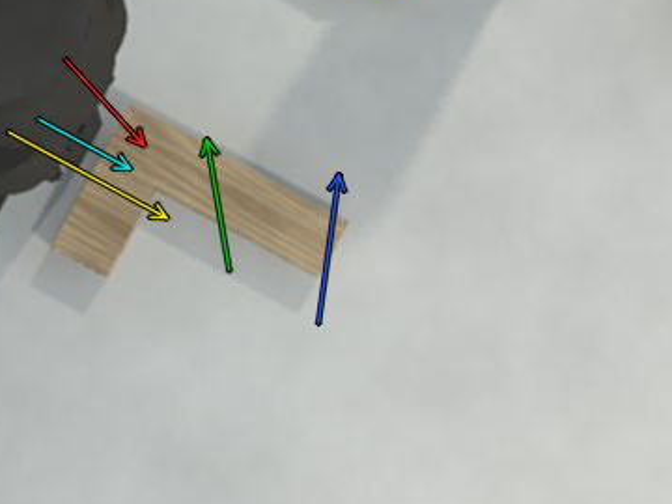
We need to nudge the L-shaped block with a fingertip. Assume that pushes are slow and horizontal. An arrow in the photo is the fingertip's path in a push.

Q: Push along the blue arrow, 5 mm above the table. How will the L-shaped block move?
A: It slides, and turns counterclockwise by about 40° (seen from above).
